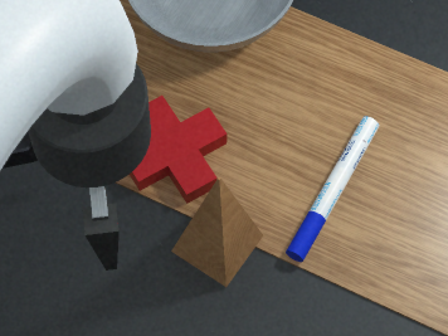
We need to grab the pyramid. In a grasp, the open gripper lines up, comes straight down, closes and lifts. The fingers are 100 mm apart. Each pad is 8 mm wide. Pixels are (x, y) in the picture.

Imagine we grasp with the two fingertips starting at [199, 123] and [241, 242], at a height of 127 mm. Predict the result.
It's held firmly, and lifts cleanly.
